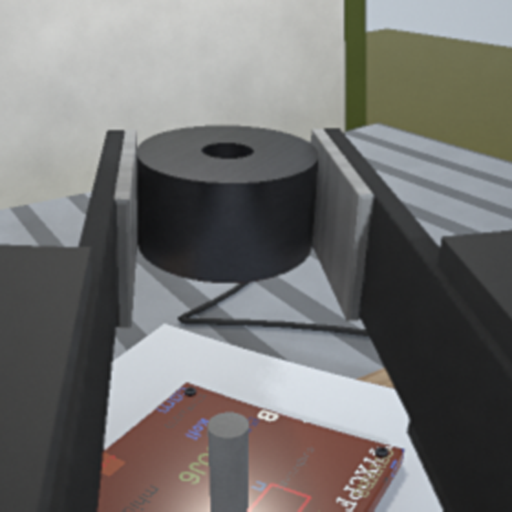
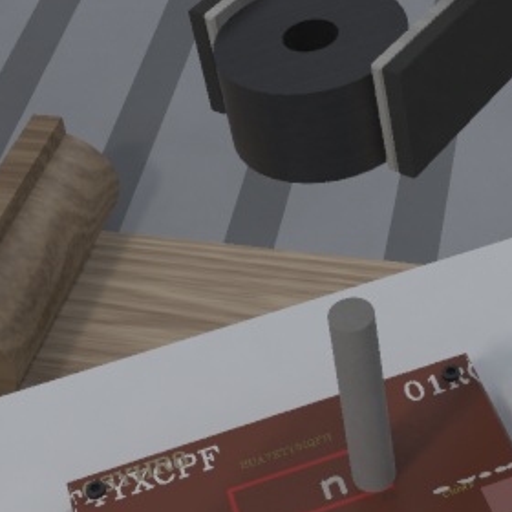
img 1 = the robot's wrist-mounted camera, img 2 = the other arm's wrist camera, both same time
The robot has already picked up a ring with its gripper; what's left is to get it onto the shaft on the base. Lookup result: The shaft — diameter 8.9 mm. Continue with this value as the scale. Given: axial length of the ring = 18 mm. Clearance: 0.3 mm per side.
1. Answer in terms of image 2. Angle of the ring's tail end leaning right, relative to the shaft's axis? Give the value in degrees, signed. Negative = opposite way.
-2

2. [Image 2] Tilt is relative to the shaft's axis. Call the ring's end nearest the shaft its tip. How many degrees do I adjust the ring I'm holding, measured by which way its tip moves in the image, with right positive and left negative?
-2°

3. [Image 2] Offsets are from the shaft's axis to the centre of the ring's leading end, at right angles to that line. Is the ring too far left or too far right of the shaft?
right

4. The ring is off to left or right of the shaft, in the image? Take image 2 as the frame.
Right
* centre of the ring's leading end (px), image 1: (224,242)
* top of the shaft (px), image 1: (228,424)
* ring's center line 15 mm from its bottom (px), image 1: (227,168)
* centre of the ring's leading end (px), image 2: (327,123)
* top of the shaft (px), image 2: (351,314)
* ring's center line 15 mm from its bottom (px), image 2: (313,52)
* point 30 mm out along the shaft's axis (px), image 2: (333,194)
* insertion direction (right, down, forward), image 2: [0.08, 0.82, 0.57]
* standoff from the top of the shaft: 46 mm
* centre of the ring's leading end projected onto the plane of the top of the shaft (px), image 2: (354,311)
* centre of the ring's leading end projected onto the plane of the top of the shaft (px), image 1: (228,427)
